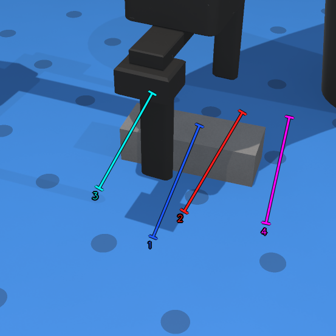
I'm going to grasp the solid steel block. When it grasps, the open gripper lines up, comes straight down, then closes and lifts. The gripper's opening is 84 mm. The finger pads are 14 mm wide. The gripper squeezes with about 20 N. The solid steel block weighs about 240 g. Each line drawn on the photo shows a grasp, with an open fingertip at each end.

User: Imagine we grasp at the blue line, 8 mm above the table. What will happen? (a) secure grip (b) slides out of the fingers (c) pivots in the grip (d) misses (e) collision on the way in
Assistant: a
